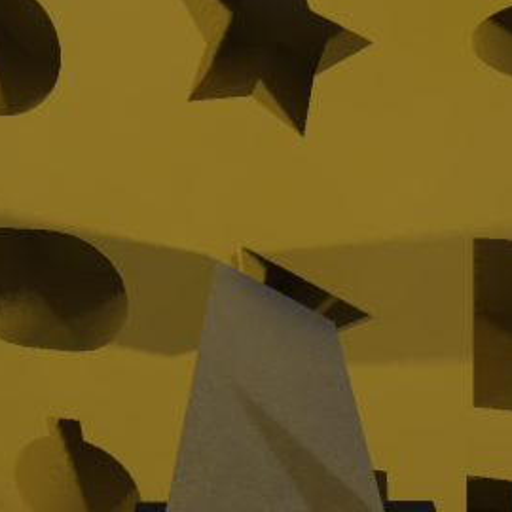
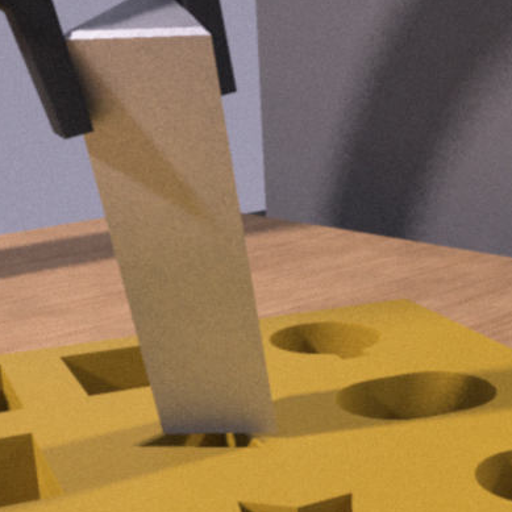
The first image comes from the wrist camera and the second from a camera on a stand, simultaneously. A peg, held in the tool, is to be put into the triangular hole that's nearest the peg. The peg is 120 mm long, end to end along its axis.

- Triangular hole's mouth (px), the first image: (285, 310)
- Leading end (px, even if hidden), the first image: (257, 322)
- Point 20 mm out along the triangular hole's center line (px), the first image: (271, 363)
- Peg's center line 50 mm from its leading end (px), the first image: (256, 405)
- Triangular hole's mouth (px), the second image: (206, 432)
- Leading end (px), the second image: (225, 413)
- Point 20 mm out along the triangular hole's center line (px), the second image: (201, 367)
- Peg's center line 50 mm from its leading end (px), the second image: (196, 273)
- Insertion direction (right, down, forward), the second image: [0.01, 0.94, 0.34]
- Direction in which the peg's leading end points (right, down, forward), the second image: [0.05, 0.74, 0.67]
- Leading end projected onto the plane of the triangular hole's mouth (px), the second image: (226, 427)
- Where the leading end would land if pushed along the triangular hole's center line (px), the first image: (261, 310)

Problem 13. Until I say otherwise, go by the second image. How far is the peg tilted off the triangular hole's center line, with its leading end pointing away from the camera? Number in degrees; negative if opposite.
22

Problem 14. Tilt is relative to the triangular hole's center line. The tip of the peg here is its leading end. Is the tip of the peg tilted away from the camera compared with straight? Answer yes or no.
yes

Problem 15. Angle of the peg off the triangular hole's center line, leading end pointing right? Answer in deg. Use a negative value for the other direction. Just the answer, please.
6

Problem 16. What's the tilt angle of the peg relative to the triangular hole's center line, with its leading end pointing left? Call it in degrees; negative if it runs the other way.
-6

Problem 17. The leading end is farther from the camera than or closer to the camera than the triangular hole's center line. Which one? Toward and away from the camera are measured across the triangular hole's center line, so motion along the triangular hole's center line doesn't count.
Farther

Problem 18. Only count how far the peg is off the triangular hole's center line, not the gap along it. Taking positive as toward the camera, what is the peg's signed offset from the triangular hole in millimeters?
-3 mm
